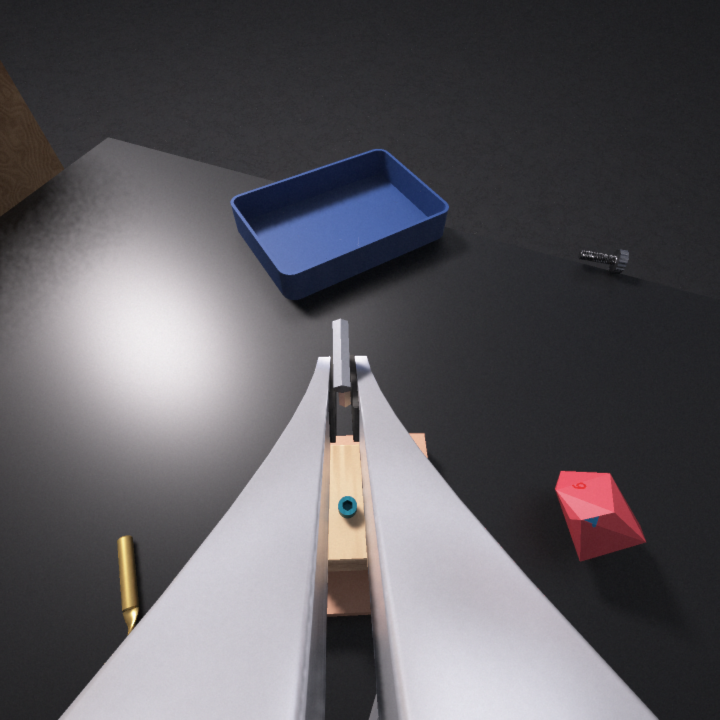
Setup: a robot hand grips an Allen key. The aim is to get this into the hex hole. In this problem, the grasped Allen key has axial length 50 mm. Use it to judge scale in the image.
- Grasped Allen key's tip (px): [345, 401]
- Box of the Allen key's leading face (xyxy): [339, 395, 350, 407]
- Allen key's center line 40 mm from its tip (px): [341, 345]
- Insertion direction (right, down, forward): [-0.02, 0.56, 0.83]
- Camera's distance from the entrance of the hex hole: 21.1 cm
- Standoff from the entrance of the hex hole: 66 mm
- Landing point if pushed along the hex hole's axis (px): [346, 467]

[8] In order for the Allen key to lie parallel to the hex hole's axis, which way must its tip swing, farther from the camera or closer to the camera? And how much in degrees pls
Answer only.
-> Closer, 6 degrees

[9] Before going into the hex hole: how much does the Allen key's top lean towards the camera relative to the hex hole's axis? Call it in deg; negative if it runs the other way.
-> 6

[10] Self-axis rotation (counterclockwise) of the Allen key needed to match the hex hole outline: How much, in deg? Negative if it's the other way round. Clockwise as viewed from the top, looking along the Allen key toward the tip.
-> 0

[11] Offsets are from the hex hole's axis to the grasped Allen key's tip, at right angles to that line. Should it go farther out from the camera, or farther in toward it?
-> Farther in toward the camera, 18 mm.
